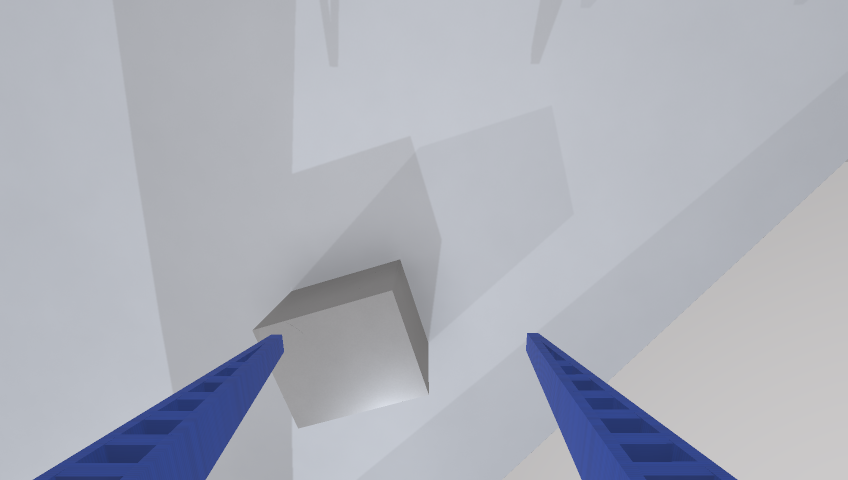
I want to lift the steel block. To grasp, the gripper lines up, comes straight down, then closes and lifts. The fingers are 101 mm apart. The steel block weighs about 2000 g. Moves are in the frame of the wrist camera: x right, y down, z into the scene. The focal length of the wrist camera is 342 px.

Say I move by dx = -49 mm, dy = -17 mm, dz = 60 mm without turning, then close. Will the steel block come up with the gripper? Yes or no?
No

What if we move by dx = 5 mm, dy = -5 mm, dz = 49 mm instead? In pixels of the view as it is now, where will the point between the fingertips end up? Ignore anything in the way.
(418, 306)

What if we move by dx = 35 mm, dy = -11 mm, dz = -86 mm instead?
(592, 431)
